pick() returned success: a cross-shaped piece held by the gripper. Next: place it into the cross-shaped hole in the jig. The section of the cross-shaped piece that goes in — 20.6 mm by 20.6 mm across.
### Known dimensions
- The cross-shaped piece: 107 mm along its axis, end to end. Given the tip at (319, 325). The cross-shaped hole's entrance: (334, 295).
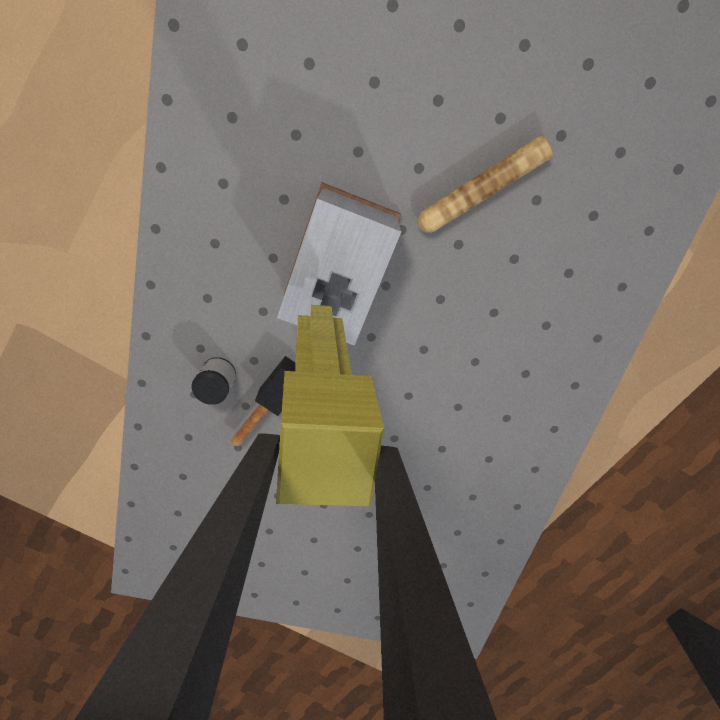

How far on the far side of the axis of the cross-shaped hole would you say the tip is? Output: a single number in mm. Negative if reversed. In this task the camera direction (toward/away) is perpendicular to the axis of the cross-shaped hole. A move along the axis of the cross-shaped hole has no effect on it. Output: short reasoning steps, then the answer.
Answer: Tip at (319, 325), cross-shaped hole at (334, 295)
Gap along the axis ≈ 20.2 mm
Pushed straight in, it lands at (322, 310)
Its miss has a component of 17.3 px away from the camera
Scale that way ≈ 1.9 px/mm
Offset = 17.3 / 1.9 = 9.1 mm
Final answer: 9.1

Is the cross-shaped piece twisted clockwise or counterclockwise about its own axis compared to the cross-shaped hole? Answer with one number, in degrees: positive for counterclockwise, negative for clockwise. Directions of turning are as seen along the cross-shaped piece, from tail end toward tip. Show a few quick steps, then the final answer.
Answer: Across its tip, its midline runs from (299, 323) to (338, 326)
Matched to the cross-shaped hole, that would run from (300, 319) to (337, 331)
So it's rolled about 14° counterclockwise
Final answer: 14

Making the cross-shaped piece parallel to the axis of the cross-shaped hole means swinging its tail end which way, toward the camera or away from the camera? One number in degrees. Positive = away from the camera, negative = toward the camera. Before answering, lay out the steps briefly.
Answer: If it were straight, the cross-shaped piece would be seen about 21° from end-on
It's seen about 23° from end-on
Its tail end leans 23 - 21 = 2° away from the camera, so its tip points toward the camera
Final answer: -2

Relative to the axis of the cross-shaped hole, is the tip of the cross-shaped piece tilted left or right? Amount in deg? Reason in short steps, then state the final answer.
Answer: Tip at (319, 325)
50 mm back along its center line: (322, 375)
If it were straight, that would be at (309, 371)
The difference has a component of 13.9 px right
At about 2.61 px/mm, that's 13.9 / 2.61 = 5.3 mm
Its tail end leans asin(5.3 / 50) = 6° that way, so its tip points left
Final answer: 6° left

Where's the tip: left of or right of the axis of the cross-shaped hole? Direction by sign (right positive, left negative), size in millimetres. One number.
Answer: -4.4

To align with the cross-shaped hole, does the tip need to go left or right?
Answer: Right
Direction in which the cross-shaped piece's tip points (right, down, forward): [-0.09, -0.45, 0.89]
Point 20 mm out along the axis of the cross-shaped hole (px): (332, 308)
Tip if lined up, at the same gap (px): (332, 308)
